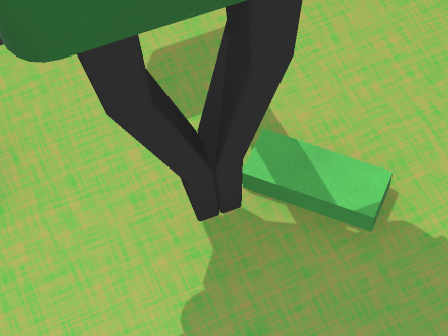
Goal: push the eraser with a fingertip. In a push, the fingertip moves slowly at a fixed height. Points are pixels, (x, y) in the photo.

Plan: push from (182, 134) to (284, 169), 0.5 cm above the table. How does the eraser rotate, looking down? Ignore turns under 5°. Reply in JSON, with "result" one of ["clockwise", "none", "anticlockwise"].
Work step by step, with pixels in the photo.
In the photo, it goes mostly right.
The center of mass is at (317, 179).
The push's line passes through the center of mass.
Pushing right, through the center of mass, slides it with almost no turn.
Answer: {"result": "none"}
